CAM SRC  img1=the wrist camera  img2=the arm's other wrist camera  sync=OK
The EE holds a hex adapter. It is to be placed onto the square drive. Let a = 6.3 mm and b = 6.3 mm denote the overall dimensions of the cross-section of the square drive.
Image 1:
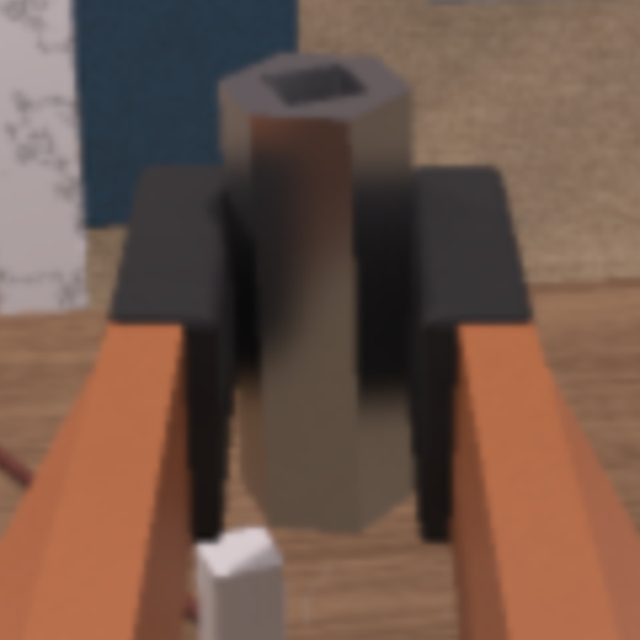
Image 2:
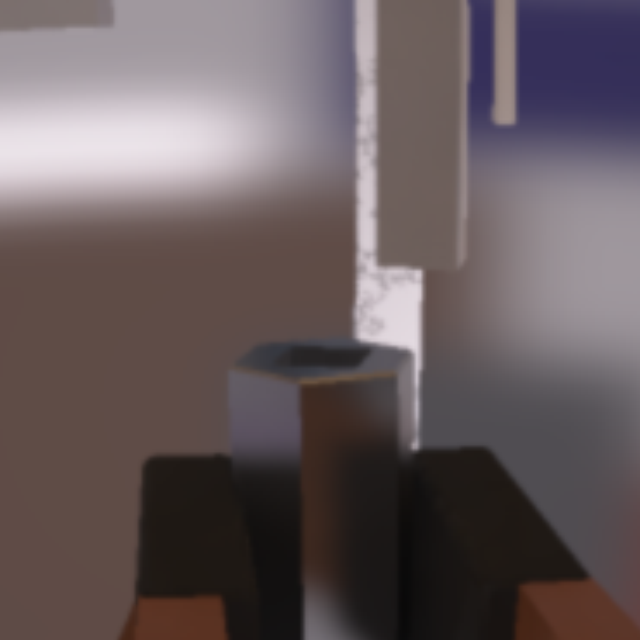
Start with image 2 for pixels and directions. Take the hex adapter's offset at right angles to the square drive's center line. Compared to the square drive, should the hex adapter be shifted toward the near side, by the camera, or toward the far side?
Toward the far side, 2.4 mm.
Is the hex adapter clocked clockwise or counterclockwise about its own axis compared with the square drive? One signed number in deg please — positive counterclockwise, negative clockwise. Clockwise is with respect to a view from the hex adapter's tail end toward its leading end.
1
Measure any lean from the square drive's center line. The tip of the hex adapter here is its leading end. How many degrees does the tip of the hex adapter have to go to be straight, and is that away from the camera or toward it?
2°, toward the camera
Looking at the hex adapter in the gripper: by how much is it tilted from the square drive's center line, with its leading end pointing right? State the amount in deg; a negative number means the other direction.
-2
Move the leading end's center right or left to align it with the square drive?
Right
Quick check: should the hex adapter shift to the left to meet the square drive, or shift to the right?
It should shift to the right.
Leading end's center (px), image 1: (327, 490)
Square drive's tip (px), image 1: (239, 551)
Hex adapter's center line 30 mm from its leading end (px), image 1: (317, 170)
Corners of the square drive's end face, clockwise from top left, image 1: (195, 538), (262, 526), (285, 563), (215, 577)
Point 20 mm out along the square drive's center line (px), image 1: (233, 351)
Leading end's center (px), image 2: (322, 356)
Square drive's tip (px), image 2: (421, 261)
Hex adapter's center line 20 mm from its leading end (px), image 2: (326, 595)
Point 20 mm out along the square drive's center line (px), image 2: (414, 503)
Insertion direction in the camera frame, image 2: [-0.02, -0.96, -0.29]
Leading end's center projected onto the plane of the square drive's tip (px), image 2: (323, 266)
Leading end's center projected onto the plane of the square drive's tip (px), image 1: (328, 558)
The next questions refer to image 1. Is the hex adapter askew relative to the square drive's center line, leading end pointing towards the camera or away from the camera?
Away
